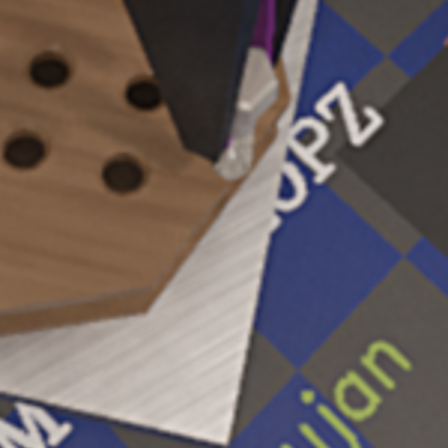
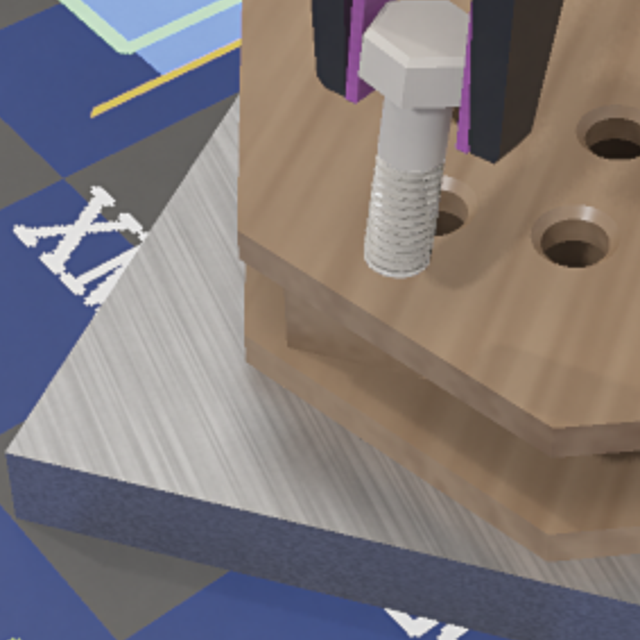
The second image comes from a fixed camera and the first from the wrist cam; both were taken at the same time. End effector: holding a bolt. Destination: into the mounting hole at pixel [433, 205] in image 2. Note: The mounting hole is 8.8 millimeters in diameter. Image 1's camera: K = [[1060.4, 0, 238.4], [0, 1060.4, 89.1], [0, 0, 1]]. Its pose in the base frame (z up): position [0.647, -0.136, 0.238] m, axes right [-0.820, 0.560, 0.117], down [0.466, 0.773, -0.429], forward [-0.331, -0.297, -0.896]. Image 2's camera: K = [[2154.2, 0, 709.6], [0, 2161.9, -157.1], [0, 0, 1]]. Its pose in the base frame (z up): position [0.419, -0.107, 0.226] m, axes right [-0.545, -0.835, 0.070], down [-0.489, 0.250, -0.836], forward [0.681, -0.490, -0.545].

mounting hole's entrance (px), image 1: (122, 170)
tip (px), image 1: (231, 162)
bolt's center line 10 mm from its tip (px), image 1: (232, 136)
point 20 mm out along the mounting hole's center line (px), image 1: (124, 131)
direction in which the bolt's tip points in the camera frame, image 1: [-0.03, 0.53, 0.85]
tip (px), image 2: (396, 257)
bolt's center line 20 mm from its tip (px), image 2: (416, 118)
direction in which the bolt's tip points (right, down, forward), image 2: [-0.18, 0.87, 0.47]
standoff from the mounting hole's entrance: 11 mm
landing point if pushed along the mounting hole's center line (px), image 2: (397, 325)
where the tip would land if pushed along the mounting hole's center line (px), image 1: (225, 181)
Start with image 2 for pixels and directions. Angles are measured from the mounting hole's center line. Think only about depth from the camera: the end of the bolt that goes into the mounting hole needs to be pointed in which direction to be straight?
Away from the camera
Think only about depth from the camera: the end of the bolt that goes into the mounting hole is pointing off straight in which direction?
Toward the camera
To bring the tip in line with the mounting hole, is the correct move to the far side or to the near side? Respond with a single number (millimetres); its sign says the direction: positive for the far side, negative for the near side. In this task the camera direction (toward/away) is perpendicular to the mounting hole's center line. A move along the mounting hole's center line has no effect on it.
21
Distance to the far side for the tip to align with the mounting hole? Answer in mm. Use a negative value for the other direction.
21
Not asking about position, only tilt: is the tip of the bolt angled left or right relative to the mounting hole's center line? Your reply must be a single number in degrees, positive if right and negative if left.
-7
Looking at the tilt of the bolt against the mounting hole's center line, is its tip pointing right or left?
left
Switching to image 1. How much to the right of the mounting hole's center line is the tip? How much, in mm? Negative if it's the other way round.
21
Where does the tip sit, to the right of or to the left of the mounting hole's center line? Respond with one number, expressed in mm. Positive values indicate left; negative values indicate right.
-21
